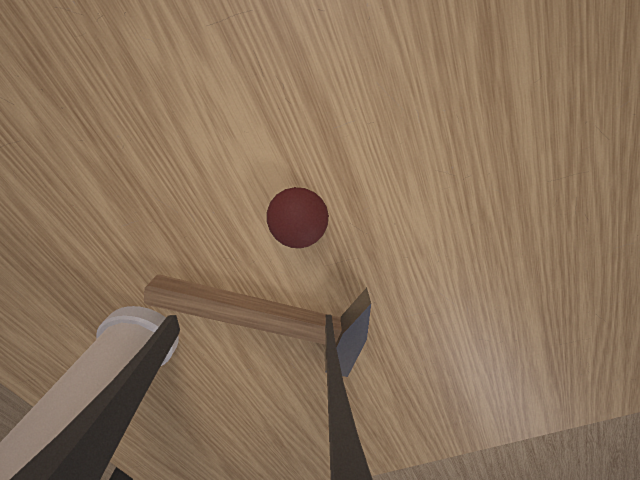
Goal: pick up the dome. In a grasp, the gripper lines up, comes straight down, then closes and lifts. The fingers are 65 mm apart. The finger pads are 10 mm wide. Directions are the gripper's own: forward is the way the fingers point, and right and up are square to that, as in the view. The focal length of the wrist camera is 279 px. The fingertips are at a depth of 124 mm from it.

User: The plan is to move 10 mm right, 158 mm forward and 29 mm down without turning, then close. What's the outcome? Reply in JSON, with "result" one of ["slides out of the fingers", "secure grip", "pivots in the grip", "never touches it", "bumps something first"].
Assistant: {"result": "slides out of the fingers"}

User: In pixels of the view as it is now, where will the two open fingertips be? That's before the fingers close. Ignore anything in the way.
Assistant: (264, 233) and (329, 233)

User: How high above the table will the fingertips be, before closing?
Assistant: 22 mm

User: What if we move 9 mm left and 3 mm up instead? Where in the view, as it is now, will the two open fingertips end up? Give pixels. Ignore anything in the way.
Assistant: (155, 317) and (303, 317)

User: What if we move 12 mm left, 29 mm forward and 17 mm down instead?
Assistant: (186, 309) and (302, 308)
